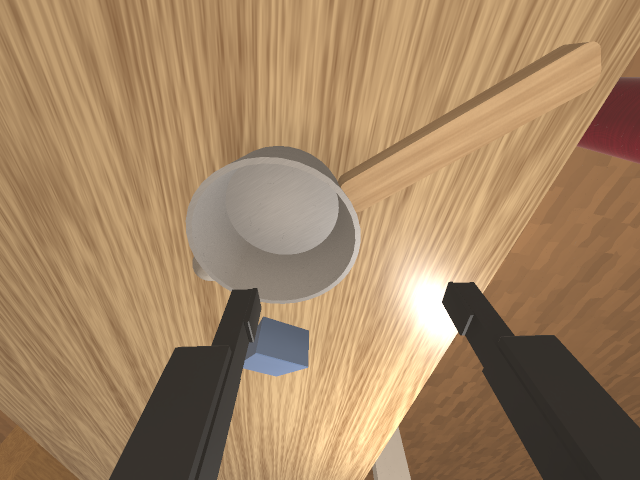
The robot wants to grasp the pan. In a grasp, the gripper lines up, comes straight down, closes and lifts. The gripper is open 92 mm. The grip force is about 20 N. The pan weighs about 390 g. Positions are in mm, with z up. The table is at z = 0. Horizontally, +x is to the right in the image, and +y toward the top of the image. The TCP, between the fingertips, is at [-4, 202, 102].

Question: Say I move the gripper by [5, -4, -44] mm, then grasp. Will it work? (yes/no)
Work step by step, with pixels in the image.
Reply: Open fingertips: [280, 253] and [422, 248]
Their height above the table: 58 mm
Way in: clear.
Between the pads: nothing. They close 4 mm short of it.
Answer: no

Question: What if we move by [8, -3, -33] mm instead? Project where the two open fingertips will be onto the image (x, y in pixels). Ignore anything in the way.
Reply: [282, 260] and [432, 256]
